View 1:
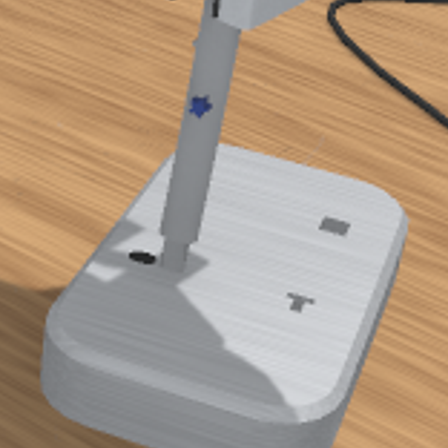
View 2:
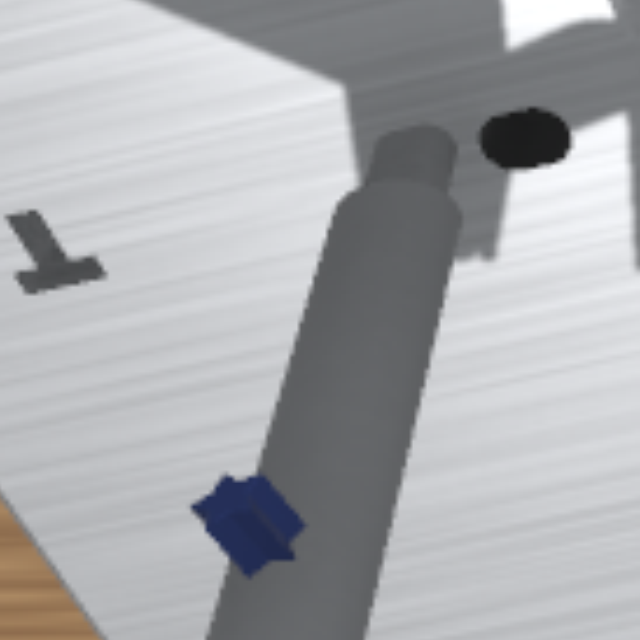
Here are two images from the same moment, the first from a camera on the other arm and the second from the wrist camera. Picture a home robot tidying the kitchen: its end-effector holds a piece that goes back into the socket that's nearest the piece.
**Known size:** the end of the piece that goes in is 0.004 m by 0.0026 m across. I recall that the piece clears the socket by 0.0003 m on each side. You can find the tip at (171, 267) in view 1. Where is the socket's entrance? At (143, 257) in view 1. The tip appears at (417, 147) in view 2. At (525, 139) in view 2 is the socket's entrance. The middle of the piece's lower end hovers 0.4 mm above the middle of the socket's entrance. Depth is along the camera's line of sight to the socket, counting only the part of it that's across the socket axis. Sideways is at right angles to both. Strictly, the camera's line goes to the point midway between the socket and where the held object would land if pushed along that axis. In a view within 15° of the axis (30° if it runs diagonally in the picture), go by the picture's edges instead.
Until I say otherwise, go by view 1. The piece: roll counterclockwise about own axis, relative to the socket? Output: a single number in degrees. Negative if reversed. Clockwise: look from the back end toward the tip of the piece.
2
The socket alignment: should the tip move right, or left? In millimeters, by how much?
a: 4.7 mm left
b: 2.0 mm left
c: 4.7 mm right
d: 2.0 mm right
a
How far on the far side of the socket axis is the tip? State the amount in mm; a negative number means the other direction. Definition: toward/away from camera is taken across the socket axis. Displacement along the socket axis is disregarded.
-2.4
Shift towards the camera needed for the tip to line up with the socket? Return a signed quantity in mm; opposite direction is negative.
-2.4
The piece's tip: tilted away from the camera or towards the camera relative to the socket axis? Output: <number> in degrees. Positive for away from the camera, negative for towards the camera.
-10
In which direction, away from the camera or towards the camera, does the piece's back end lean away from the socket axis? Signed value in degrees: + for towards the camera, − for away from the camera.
-10
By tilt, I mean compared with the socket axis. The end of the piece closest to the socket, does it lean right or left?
It leans left.
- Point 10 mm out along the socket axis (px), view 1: (150, 203)
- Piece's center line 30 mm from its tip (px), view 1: (209, 85)
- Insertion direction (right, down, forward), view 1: [-0.03, 0.84, 0.54]
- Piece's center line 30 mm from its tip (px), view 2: (288, 629)
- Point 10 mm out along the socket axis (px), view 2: (482, 246)
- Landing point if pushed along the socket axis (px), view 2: (418, 143)
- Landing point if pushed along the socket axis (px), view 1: (171, 269)
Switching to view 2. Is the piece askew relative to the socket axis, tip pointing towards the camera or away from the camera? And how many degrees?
Towards, 8°
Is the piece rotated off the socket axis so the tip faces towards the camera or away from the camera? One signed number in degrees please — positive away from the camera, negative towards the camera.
-8
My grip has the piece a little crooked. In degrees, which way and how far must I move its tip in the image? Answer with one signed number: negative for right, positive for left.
-7°
